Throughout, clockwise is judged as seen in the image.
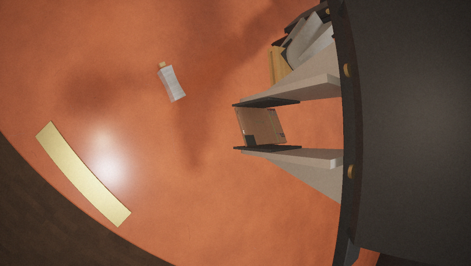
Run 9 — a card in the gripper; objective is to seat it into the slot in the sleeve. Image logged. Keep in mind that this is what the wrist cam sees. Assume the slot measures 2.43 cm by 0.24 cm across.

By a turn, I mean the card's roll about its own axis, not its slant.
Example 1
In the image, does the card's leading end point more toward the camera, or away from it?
Away
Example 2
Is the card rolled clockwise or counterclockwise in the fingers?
Counterclockwise
